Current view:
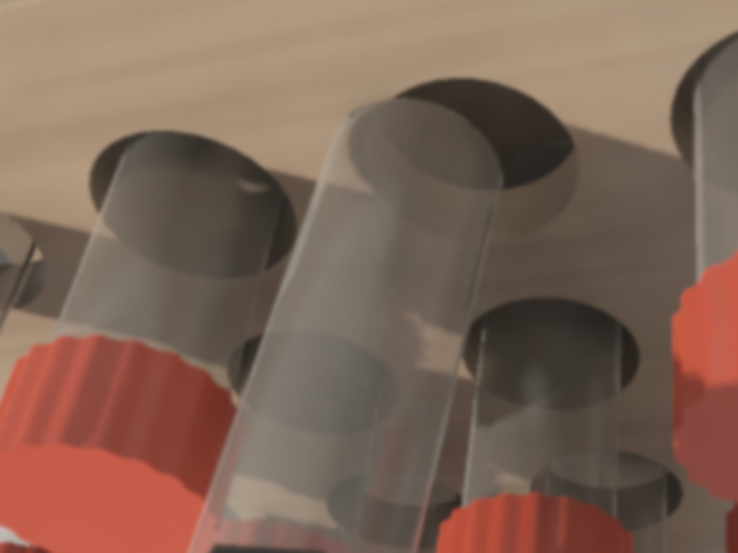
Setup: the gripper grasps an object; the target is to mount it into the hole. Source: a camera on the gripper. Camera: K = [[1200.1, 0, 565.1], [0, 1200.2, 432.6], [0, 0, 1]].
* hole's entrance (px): x=472, y=165
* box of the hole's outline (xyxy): [364, 77, 578, 241]
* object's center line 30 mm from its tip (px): x=333, y=455
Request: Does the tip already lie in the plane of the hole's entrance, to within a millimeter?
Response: yes
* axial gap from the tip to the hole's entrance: 0.8 mm
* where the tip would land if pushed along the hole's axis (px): x=420, y=152
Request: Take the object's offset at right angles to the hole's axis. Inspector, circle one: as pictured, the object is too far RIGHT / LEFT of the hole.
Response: Left
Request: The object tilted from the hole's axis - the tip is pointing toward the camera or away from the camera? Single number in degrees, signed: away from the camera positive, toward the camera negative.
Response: -3
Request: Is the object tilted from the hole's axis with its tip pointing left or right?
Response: right
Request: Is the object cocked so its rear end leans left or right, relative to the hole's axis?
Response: left
